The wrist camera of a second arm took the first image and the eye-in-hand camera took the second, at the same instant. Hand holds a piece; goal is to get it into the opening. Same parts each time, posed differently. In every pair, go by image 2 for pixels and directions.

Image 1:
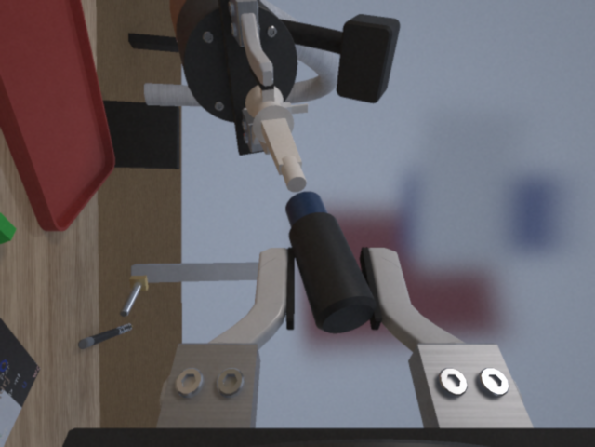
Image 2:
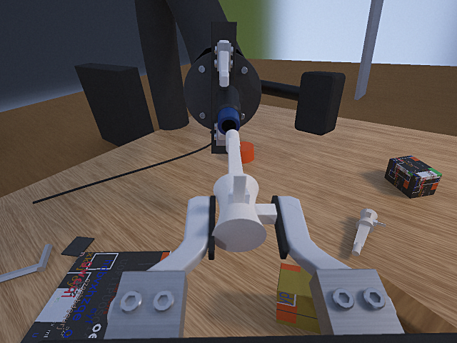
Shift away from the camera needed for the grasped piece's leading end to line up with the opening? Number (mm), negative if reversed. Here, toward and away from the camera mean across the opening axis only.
-0.1
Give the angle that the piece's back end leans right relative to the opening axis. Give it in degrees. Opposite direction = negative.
0
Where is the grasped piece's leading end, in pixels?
(232, 135)
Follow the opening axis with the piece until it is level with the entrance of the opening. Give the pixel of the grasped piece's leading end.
(231, 126)

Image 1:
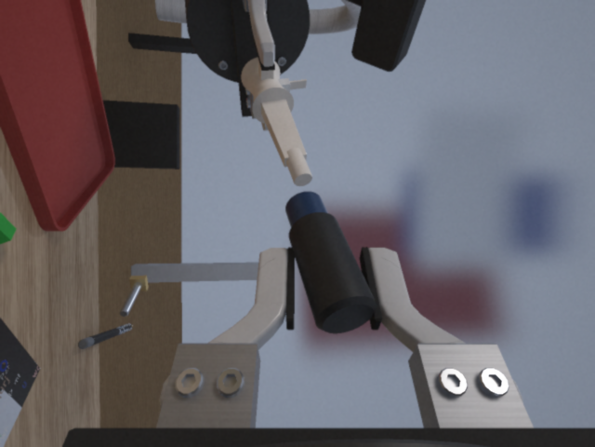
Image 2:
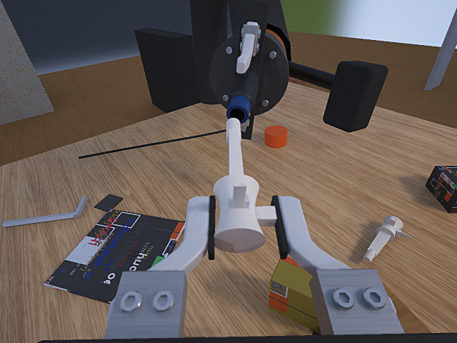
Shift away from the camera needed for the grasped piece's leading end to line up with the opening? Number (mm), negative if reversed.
+3.2
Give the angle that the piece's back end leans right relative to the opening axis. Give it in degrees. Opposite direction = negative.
+13
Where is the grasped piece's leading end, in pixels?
(233, 123)
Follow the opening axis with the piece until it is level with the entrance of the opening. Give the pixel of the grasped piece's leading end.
(237, 109)

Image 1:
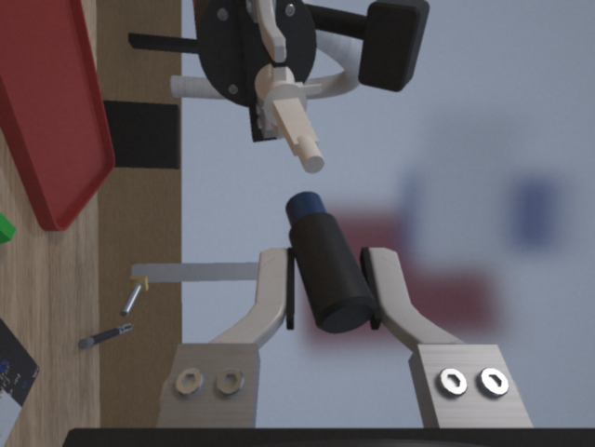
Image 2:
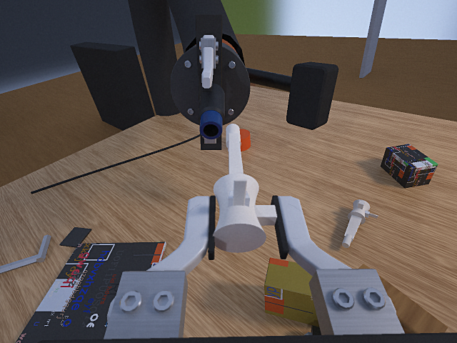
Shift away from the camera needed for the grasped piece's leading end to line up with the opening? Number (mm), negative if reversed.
+4.6
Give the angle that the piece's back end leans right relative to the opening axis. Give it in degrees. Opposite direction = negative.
0
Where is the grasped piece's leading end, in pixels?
(232, 129)
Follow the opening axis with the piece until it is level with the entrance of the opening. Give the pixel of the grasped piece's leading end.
(232, 123)

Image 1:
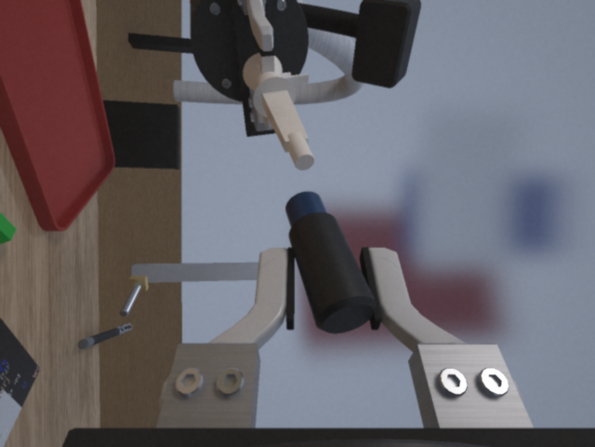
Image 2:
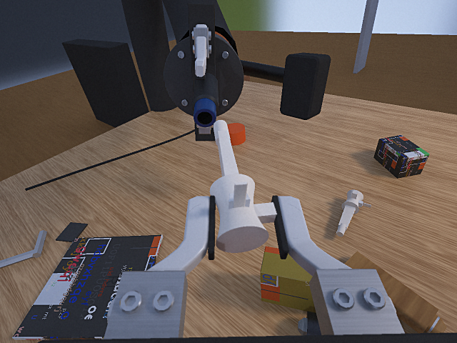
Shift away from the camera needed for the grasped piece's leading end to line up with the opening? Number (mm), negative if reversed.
+3.6
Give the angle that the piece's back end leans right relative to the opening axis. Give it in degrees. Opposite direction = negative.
+6
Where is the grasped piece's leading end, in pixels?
(220, 125)
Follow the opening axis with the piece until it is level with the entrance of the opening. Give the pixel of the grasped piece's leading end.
(219, 112)
